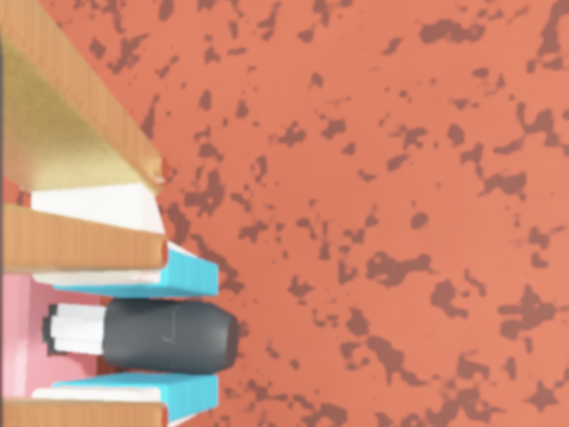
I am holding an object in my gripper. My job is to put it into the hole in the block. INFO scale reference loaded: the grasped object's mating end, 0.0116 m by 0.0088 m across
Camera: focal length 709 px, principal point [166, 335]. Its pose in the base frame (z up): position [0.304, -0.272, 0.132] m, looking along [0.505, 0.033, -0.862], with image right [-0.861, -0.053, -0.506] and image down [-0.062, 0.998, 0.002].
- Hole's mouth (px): [58, 330]
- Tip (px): [63, 326]
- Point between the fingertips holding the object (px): [169, 335]
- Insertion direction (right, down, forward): [-0.86, -0.06, 0.51]
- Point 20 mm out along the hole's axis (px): [121, 335]
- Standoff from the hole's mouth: 1.6 mm
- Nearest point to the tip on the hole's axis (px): [63, 330]
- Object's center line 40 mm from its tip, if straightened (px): [199, 336]
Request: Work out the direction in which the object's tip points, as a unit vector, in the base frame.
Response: [0.99, -0.02, 0.10]
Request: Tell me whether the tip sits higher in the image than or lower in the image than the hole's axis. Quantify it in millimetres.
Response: Higher, 1.1 mm
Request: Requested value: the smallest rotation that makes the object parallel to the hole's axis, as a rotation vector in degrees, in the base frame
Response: [0, 6, 1]
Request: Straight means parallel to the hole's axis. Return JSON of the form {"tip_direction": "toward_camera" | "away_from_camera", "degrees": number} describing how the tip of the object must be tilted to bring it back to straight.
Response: {"tip_direction": "away_from_camera", "degrees": 6}
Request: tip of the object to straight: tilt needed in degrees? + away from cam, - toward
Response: +6°
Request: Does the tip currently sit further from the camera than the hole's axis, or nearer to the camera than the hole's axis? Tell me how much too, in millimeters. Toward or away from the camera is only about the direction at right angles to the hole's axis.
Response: Nearer, 0.1 mm
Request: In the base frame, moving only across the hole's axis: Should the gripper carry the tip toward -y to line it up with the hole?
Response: No
